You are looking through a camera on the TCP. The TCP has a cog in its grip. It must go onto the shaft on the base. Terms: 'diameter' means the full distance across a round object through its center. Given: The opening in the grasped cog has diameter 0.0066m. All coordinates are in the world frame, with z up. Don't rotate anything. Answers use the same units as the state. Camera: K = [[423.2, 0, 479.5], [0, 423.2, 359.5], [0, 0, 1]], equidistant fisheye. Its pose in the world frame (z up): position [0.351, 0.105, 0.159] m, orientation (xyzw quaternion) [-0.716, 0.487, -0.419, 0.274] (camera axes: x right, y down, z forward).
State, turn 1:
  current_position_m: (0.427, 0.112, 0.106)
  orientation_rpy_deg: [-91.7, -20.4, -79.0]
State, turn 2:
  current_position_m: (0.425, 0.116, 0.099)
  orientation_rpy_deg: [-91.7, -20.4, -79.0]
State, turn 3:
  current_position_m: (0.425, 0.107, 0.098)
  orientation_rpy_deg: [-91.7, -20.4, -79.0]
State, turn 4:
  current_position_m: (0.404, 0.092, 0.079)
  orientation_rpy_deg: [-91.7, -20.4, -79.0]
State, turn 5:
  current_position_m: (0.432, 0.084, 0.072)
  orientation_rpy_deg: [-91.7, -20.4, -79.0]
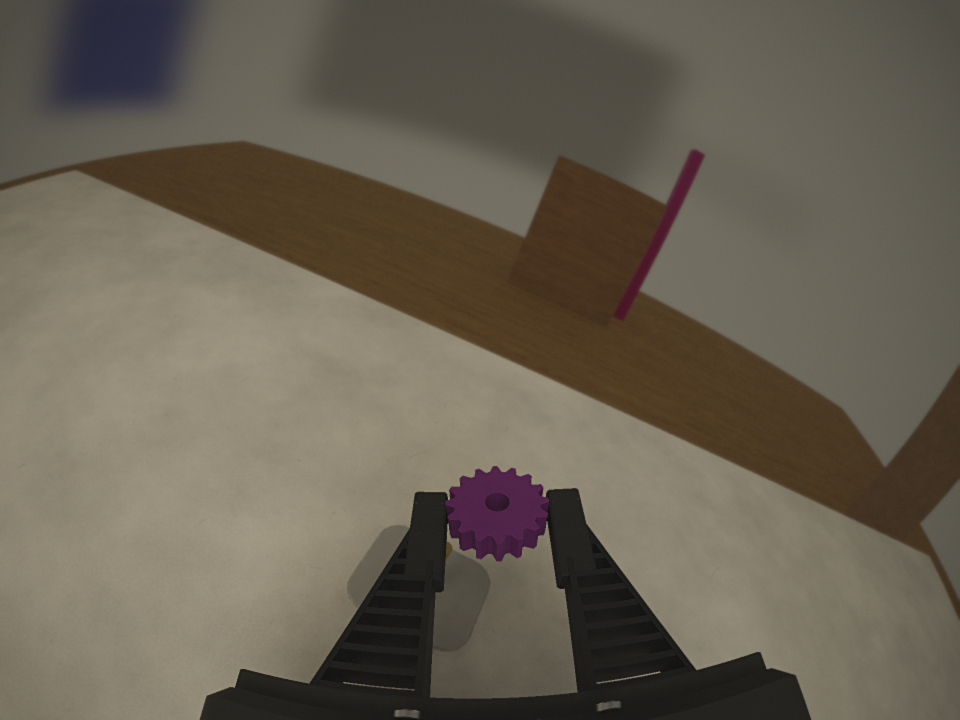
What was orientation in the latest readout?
[-91.7, -20.4, -79.0]
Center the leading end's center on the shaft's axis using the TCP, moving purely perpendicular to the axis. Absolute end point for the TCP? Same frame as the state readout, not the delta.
(0.439, 0.092, 0.072)
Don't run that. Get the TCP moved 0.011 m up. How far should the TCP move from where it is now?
(0.000, 0.000, 0.011)
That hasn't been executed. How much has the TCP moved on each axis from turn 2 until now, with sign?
(0.007, -0.032, -0.027)
